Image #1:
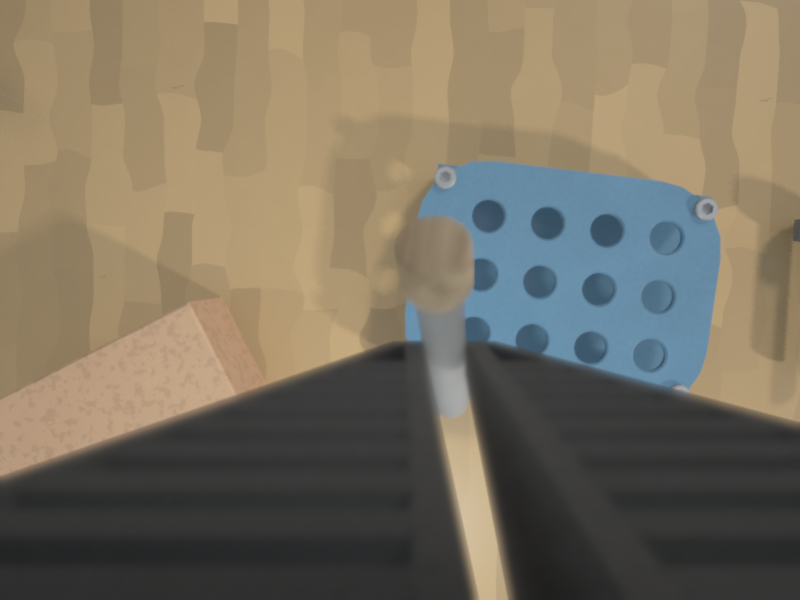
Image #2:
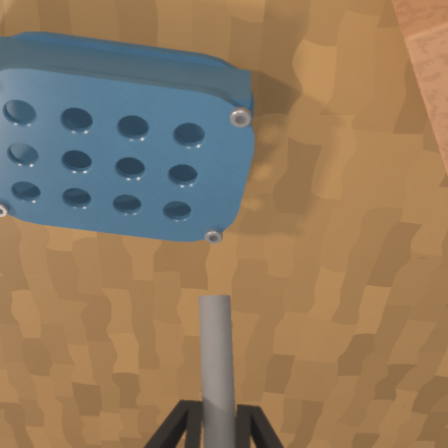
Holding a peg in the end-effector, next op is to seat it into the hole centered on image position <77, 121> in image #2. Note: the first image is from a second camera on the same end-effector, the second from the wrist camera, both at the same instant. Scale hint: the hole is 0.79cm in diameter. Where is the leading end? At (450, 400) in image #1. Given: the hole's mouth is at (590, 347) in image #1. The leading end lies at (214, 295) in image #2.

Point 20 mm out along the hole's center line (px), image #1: (614, 358)
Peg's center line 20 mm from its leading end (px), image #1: (444, 348)
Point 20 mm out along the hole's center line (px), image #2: (60, 175)
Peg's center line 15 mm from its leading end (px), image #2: (217, 379)
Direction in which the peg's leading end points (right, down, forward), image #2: [-0.03, -0.97, 0.24]
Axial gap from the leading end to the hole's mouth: 53.7 mm
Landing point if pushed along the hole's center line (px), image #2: (221, 117)
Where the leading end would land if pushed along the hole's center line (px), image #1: (440, 358)

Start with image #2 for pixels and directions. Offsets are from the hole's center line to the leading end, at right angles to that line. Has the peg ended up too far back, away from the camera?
No

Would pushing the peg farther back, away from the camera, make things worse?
No

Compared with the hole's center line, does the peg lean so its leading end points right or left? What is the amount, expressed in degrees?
10° left

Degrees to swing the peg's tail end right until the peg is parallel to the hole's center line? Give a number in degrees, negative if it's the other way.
-10

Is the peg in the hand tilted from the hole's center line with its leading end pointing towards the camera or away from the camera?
Towards

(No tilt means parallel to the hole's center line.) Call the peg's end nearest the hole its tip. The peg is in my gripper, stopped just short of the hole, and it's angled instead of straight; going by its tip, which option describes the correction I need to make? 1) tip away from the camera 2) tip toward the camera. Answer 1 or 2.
1

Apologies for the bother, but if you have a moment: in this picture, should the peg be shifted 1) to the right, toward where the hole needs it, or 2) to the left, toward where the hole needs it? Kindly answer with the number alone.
2

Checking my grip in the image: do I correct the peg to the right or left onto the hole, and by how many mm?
Left, 35.7 mm
